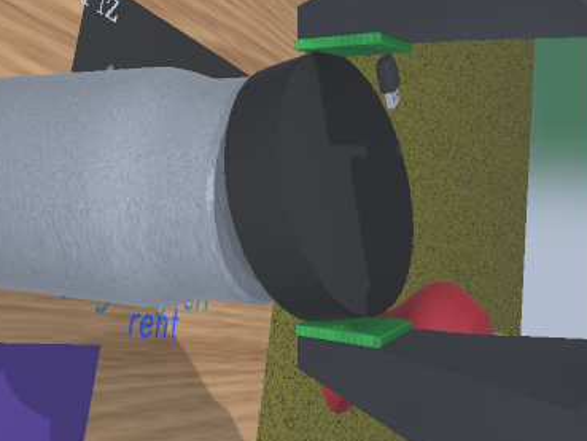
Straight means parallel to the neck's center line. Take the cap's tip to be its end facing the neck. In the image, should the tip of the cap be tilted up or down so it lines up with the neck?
up
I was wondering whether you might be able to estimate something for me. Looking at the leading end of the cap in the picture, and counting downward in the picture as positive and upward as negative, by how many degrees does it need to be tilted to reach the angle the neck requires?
-12°
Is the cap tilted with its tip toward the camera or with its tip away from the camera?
It's tilted 4° with its tip away from the camera.
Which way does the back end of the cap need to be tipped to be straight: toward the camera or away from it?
The back end needs to be tipped away from the camera.
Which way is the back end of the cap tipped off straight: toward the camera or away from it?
The back end is tipped toward the camera.
